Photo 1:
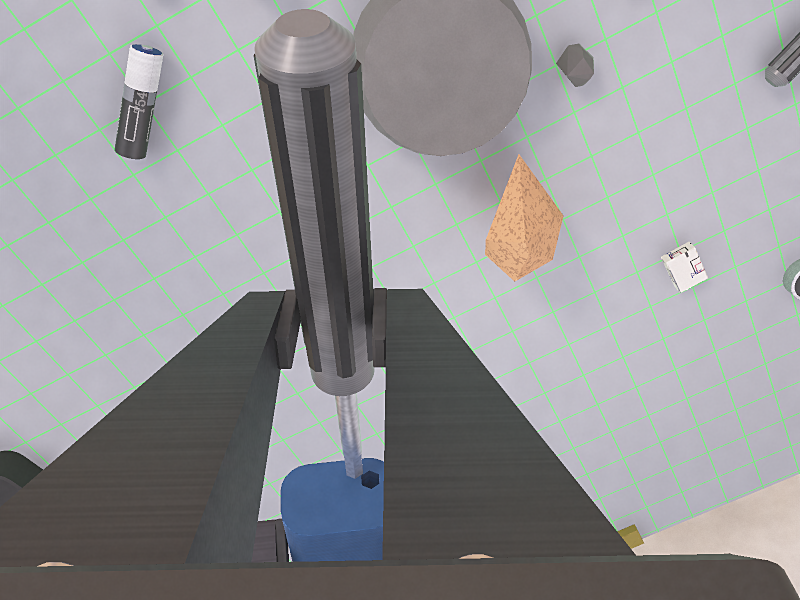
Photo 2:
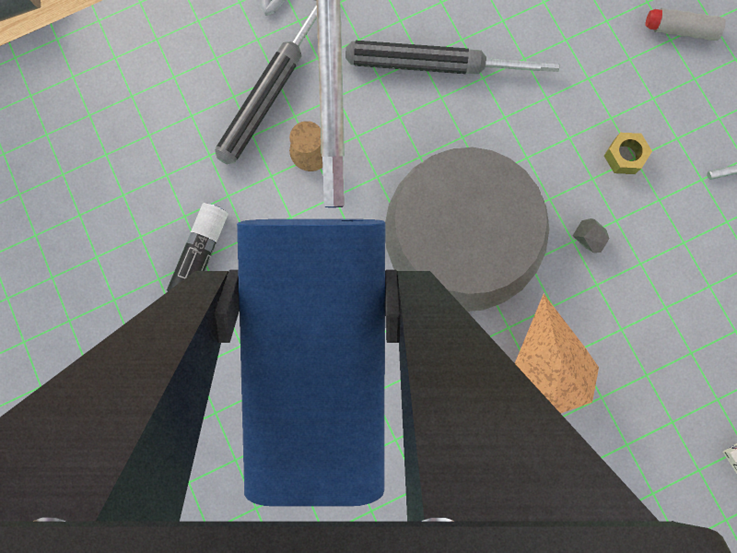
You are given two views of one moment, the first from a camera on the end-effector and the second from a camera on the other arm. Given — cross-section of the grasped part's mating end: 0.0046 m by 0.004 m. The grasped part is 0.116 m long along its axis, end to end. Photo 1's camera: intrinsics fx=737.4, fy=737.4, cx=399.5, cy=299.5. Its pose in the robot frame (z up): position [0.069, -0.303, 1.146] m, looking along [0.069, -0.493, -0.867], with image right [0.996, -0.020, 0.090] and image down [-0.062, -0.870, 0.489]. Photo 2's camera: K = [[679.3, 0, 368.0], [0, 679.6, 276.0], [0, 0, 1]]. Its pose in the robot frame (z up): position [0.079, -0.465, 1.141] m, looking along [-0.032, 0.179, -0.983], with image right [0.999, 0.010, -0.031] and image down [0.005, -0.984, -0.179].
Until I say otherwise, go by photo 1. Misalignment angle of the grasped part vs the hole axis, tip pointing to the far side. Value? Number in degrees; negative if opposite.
1.7

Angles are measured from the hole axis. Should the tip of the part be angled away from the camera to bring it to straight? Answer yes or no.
no

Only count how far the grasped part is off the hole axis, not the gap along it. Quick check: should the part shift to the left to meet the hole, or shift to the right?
It should shift to the right.

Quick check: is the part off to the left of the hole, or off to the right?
It's off to the left.

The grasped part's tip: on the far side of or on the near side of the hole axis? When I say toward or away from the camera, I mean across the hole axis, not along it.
far side

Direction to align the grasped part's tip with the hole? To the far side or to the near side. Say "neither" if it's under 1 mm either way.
near side

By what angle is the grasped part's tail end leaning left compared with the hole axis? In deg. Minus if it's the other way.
1.1

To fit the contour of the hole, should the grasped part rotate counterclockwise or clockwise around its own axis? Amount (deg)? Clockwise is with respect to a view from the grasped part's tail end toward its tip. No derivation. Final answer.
counterclockwise, 0.5 deg
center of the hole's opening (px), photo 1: [370, 479]
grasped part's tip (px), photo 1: [354, 470]
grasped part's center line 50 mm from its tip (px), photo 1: [340, 347]
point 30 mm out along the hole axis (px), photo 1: [367, 411]
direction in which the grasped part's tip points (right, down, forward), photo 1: [0.01, 0.65, 0.76]
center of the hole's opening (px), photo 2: [352, 220]
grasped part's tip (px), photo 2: [334, 207]
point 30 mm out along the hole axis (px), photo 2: [352, 65]
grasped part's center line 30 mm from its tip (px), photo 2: [329, 51]
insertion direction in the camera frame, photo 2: [0.00, 0.99, 0.14]
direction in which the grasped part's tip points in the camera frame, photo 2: [0.02, 0.99, 0.17]
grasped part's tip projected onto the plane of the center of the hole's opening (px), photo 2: [334, 220]
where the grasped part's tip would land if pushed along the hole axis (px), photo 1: [354, 476]

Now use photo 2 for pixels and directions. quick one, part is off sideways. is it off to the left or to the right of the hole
to the left

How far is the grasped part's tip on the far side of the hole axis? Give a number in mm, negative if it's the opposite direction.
1.5

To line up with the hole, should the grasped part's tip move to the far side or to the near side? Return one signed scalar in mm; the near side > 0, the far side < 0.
1.5
